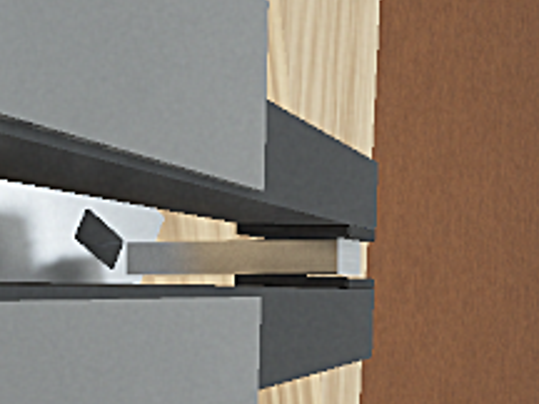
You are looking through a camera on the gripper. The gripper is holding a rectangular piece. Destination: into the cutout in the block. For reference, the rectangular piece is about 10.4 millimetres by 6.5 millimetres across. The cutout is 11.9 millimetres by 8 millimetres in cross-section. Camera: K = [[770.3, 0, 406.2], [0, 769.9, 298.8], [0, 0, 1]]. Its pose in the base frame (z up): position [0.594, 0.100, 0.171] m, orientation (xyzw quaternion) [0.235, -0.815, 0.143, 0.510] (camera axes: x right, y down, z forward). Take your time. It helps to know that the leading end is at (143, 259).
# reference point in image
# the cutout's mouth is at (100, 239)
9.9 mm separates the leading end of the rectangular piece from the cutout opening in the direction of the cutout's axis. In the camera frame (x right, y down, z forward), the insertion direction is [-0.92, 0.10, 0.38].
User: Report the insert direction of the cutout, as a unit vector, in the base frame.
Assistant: [0.00, 0.13, -0.99]
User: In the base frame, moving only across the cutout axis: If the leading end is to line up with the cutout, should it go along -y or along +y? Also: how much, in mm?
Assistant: 4.1 mm -y
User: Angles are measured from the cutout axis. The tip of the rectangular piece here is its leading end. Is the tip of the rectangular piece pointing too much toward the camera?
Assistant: Yes
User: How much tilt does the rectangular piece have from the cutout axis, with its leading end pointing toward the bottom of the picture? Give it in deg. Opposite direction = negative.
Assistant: -6.8
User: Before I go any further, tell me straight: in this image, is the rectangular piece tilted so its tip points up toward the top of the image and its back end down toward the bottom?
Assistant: Yes
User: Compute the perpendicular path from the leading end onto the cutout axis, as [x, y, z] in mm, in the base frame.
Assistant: [3.5, -4.1, -0.5]
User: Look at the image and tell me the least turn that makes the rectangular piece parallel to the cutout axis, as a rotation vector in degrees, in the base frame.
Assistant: [3, 6, 1]
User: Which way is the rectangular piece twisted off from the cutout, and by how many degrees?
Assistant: Counterclockwise, 32.8°
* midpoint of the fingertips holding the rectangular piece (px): (322, 259)
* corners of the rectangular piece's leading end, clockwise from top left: (125, 241), (159, 244), (159, 276), (125, 275)
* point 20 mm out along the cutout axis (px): (178, 226)
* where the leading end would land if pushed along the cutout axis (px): (104, 265)
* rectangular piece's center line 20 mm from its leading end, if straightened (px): (225, 246)
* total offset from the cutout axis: 5.4 mm
